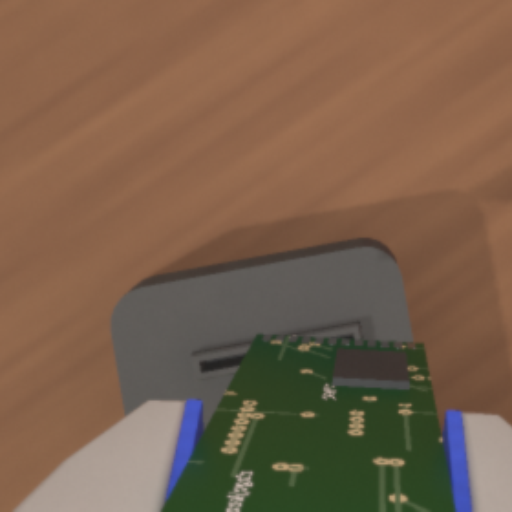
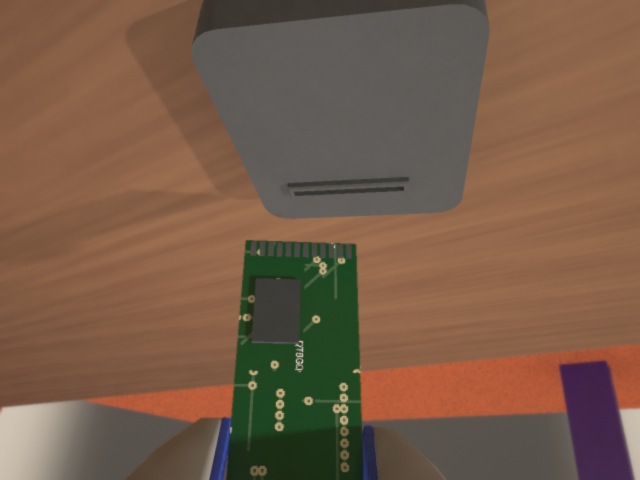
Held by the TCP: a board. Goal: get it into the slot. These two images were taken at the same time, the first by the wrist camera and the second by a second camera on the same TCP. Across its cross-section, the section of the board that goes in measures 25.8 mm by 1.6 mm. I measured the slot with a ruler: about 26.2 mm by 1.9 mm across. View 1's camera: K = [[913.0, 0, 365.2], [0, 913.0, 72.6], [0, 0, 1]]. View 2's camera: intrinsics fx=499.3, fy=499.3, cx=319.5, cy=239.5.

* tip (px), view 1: (339, 343)
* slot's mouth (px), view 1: (277, 352)
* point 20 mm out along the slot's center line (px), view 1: (268, 390)
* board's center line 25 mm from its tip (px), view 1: (331, 393)
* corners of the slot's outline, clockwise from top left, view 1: (199, 361), (353, 332), (355, 344), (201, 373)
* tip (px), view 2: (301, 243)
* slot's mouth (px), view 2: (348, 191)
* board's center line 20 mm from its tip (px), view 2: (299, 325)
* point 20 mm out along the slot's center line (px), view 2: (346, 268)
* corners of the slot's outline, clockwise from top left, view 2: (293, 191), (403, 186), (403, 190), (295, 196)
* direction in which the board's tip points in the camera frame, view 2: [0.00, -0.89, 0.46]
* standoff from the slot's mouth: 12 mm
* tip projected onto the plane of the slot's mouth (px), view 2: (304, 199)
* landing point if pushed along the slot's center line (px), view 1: (339, 324)
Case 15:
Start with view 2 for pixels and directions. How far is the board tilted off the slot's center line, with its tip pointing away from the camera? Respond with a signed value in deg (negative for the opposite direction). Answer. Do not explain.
-1
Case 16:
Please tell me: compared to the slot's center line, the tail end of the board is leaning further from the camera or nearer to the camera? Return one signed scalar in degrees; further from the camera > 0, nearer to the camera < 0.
+1
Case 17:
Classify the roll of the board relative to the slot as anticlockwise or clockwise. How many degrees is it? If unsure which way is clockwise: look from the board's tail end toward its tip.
clockwise, 13°
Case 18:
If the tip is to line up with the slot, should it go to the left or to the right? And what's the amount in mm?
right, 10 mm
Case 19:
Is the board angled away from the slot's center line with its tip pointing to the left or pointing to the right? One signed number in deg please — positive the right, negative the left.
-2
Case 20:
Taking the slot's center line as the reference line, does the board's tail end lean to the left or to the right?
right
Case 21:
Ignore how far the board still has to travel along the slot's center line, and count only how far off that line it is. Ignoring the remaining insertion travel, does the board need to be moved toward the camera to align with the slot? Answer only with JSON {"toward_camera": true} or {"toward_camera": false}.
{"toward_camera": true}
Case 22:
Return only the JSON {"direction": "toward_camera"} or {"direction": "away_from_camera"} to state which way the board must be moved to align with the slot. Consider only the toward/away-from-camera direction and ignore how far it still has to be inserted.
{"direction": "toward_camera"}
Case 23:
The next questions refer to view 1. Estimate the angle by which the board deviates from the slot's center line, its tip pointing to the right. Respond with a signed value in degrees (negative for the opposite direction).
+2
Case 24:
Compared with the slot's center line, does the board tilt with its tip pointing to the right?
yes
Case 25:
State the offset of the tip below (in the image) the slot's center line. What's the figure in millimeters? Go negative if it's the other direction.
-5
